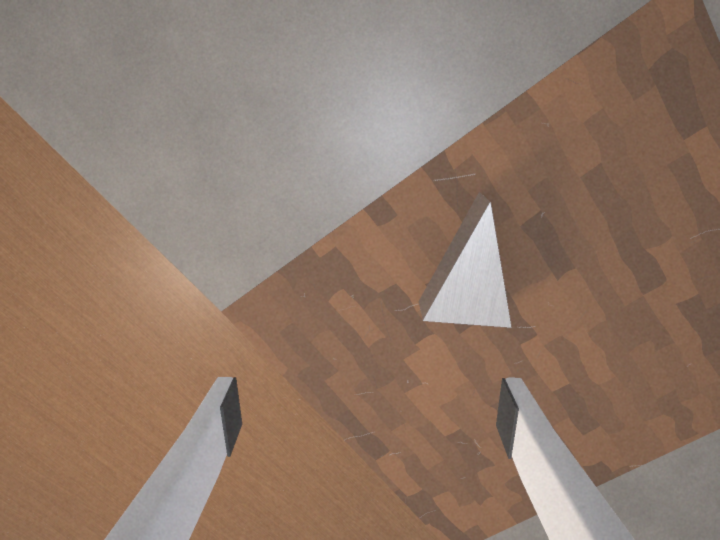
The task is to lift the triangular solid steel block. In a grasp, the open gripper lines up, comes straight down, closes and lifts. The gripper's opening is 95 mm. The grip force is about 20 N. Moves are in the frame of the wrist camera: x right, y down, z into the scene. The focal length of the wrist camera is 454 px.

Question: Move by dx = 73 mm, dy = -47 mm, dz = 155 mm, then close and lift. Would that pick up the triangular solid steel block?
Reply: Yes.

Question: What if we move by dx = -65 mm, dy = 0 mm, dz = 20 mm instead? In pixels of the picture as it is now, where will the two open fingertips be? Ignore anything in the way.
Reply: (94, 387) and (324, 388)

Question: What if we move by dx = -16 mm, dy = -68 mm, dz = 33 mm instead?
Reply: (222, 224) and (438, 223)

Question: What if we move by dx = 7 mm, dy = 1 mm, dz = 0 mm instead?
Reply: (259, 404) and (518, 405)

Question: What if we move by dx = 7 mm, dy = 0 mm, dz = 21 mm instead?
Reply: (270, 386) and (500, 387)

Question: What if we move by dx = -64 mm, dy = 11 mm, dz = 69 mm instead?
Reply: (151, 384) and (333, 385)

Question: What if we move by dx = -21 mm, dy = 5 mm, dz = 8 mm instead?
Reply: (190, 407) and (437, 408)

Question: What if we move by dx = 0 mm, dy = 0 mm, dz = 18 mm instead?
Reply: (251, 388) and (485, 389)

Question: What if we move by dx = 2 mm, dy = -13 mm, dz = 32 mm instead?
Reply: (263, 351) and (480, 351)
